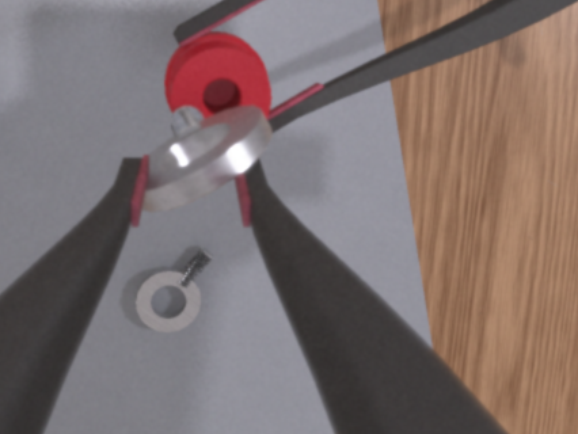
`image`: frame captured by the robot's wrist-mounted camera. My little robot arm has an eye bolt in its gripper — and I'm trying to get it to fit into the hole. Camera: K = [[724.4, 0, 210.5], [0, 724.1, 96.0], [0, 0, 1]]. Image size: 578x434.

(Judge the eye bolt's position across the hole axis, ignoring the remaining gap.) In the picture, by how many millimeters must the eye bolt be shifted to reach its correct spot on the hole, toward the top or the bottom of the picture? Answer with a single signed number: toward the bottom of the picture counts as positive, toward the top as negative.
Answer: -5.4 mm
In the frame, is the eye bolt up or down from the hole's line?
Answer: It's down from the line in the frame.
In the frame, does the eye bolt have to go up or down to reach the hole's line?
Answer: It has to go up in the frame.
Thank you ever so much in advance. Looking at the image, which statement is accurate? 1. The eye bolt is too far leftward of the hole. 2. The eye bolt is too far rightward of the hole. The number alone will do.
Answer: 1
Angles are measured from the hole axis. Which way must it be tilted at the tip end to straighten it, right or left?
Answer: right
